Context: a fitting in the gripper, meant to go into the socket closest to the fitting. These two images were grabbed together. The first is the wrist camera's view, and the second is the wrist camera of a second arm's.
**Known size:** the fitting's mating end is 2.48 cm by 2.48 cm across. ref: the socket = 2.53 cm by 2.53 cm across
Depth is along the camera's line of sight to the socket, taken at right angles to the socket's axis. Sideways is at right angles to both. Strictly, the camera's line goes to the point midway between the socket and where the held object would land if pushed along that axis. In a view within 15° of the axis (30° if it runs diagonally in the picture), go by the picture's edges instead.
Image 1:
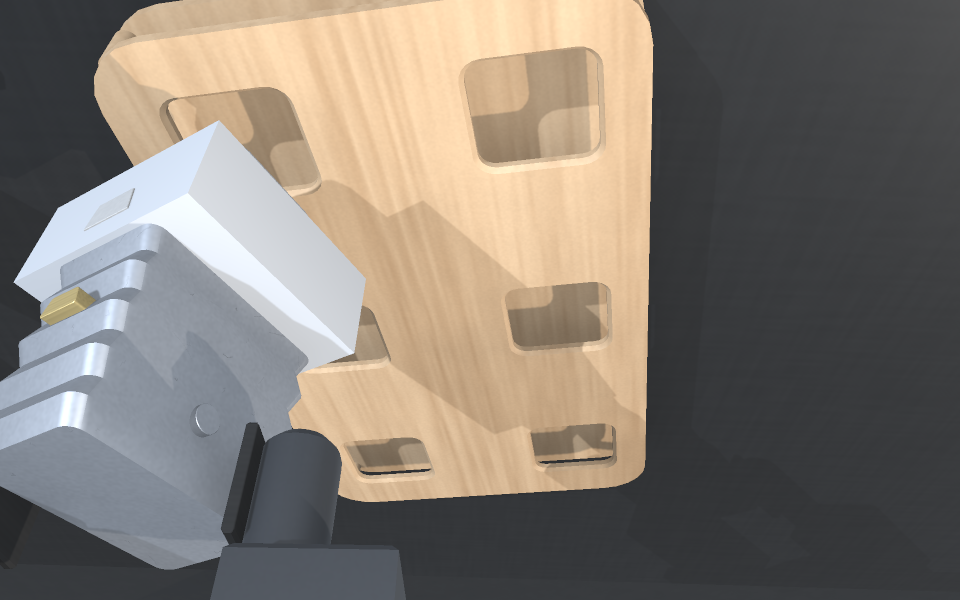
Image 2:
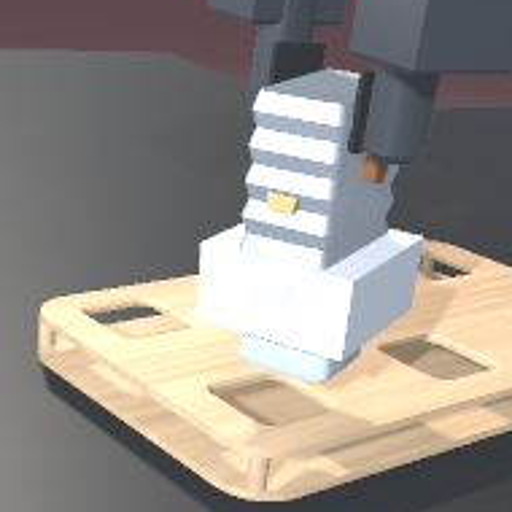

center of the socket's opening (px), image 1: x=243, y=149
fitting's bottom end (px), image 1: x=232, y=205
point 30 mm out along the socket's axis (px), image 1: x=208, y=253
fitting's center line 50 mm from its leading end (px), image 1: x=159, y=409
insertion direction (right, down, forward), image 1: [0.01, -0.75, 0.66]
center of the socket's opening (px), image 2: x=272, y=396
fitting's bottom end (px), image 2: x=299, y=357
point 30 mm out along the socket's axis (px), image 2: x=290, y=285
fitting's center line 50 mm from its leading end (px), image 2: x=326, y=160
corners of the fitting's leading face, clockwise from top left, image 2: x=236, y=359, x=280, y=331, x=361, y=355, x=321, y=385
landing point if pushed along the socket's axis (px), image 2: x=293, y=395
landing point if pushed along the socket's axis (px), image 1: x=244, y=170
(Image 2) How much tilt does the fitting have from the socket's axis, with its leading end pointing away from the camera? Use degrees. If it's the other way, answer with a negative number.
1
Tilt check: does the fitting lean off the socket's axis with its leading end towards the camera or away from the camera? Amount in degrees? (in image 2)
away, 1°
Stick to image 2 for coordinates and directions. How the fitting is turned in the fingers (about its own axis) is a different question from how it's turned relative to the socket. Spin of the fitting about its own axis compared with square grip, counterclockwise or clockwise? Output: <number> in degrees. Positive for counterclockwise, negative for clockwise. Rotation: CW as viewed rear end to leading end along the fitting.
30
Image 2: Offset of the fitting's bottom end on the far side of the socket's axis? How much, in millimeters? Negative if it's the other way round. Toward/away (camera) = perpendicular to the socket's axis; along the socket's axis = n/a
2.4
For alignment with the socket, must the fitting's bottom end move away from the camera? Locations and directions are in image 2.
no
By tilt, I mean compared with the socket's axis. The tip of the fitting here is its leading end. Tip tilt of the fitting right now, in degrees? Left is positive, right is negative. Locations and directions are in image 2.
-2°
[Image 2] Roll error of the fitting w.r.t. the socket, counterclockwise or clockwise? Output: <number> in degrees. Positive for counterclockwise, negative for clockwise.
21
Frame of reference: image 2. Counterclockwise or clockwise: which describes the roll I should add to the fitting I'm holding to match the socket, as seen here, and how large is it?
Clockwise, 21°.
